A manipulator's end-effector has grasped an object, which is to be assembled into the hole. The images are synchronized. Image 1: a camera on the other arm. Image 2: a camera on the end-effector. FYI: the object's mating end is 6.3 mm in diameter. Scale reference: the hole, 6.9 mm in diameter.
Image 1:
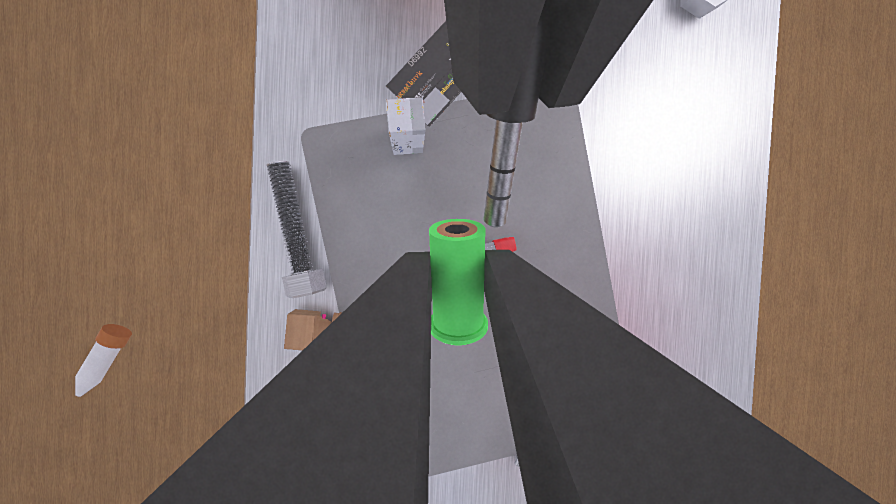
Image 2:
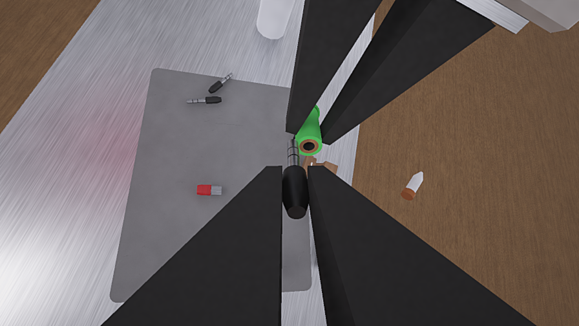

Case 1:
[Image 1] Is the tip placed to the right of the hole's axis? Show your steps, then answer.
Tip at [494, 222], hole at [457, 229]
Gap along the axis ≈ 1.5 mm
Pushed straight in, it lands at [494, 227]
Its miss has a component of 37.1 px to the right
Scale that way ≈ 3.59 px/mm
Offset = 37.1 / 3.59 = 10.3 mm
Final answer: Yes
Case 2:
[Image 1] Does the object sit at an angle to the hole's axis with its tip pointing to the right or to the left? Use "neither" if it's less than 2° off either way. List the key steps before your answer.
Tip at [494, 222]
30 mm back along its center line: [510, 114]
If it were straight, that would be at [498, 108]
The difference has a component of 10.7 px to the right
At about 4.25 px/mm, that's 10.7 / 4.25 = 2.5 mm
Its rear end leans asin(2.5 / 30) = 5° that way, so its tip points to the left
Final answer: Left
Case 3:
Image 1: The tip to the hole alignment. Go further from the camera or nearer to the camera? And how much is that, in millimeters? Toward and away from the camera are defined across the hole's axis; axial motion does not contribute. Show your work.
Image 1: tip at [494, 222], hole at [457, 229]
Image 2: tip at [292, 143], hole at [308, 146]
Let g be the gap along the axis, d the offset away from image 1's camera, and s the offset to the right in image 1
s ≈ 10.4 mm
In image 1 it looks 1.5 mm out along the axis: 0.92 g + 0.39 d - 0.02 s = 1.5
In image 2 it looks -9.1 mm across the axis (right is positive): -0.56 d - 0.83 s = -9.1
Solving: g = 1.5 mm, d = 0.8 mm
Final answer: Nearer, 0.8 mm
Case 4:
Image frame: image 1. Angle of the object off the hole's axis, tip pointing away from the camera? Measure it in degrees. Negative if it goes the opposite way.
11
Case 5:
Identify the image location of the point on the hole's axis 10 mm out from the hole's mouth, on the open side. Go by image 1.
[456, 194]
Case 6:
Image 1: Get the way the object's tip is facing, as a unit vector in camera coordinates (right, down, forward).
[-0.04, 0.79, 0.61]
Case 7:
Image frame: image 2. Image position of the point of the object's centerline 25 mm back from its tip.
[294, 168]
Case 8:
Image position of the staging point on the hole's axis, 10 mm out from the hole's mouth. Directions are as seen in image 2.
[310, 158]
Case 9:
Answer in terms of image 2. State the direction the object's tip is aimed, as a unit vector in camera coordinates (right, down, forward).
[-0.01, -0.56, 0.83]
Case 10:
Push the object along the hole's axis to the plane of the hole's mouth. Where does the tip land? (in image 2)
[292, 141]
